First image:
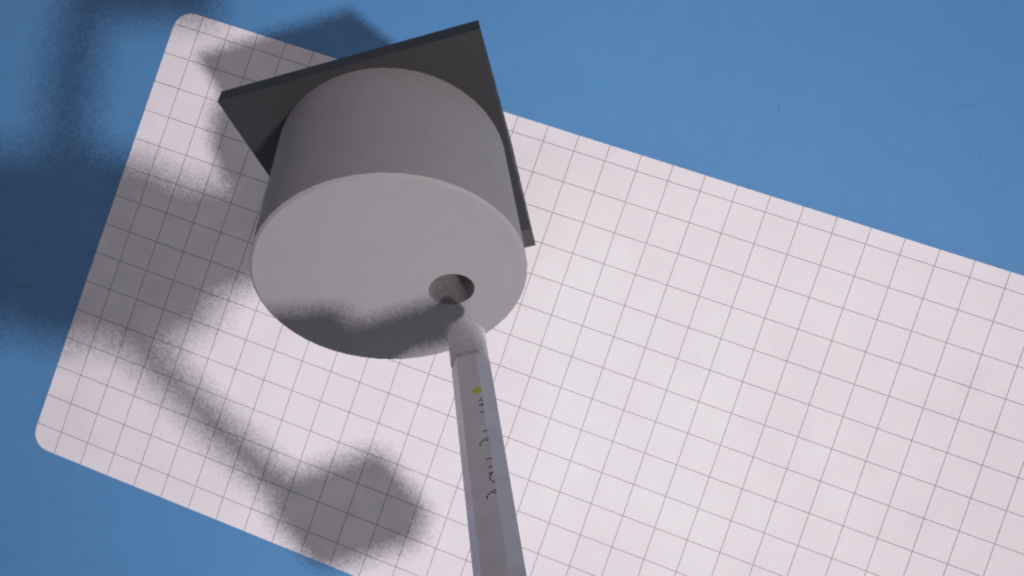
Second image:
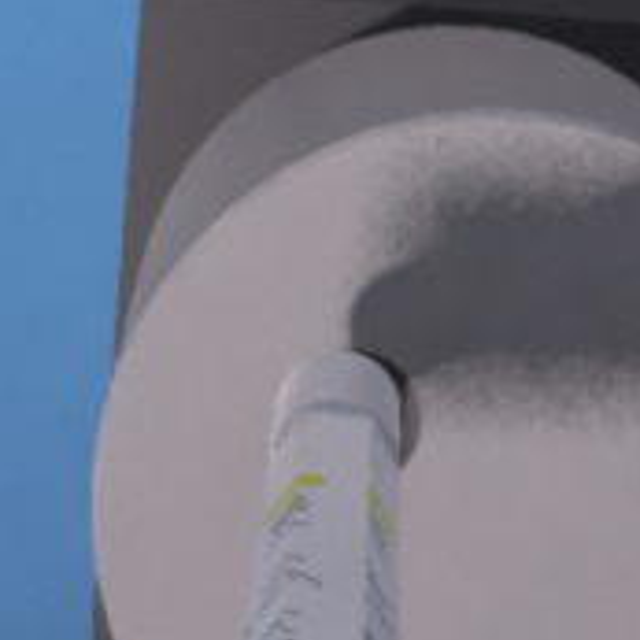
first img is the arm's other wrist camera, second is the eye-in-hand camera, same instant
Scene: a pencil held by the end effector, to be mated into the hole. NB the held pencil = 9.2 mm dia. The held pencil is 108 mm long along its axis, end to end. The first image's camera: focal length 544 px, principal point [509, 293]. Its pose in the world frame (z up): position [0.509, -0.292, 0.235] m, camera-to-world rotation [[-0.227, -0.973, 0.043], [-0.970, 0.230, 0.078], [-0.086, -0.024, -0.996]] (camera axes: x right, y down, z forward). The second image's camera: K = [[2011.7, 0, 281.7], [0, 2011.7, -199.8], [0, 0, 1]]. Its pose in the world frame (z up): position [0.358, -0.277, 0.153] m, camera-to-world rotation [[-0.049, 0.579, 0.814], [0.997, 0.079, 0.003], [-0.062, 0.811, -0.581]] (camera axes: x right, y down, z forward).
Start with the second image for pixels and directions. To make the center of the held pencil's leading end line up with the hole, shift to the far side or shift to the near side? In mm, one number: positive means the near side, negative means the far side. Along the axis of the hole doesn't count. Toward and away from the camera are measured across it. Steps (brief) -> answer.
The second image: leading end at [339, 403], hole at [350, 420]
The first image: leading end at [465, 331], hole at [451, 289]
Let g be the gap along the axis, d the offset away from the second image's camera, and s the offset to the right in the second image
s ≈ -0.7 mm
In the second image it looks -1.3 mm out along the axis: 0.34 g + 0.94 d + 0.01 s = -1.3
In the first image it looks 10.7 mm out along the axis: 0.75 g - 0.61 d + 0.26 s = 10.7
Solving: g = 10.3 mm, d = -5.1 mm
Final answer: -5.1
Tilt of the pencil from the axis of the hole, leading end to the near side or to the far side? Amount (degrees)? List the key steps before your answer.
If it were straight, the pencil would be seen about 19° from end-on
It's seen about 24° from end-on
Its back end leans 24 - 19 = 5° to the far side, so its leading end points to the near side
Final answer: Near side, 5°
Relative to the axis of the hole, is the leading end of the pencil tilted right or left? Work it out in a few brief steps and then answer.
Leading end at [339, 403]
30 mm back along its center line: [323, 612]
If it were straight, that would be at [353, 571]
The difference has a component of 33.4 px left
At about 16.43 px/mm, that's 33.4 / 16.43 = 2.0 mm
Its back end leans asin(2.0 / 30) = 4° that way, so its leading end points right
Final answer: Right
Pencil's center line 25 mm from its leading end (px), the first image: [477, 417]
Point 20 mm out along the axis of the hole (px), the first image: [456, 355]
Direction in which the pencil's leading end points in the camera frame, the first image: [-0.16, -0.68, 0.72]
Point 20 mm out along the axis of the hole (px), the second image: [359, 519]
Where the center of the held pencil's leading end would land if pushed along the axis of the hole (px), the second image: [335, 359]
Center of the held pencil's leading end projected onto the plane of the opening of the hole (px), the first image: [462, 300]
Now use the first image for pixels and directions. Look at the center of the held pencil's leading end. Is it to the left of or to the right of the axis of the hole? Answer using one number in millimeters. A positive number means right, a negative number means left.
2.6
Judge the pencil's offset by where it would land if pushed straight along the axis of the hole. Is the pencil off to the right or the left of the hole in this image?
The right
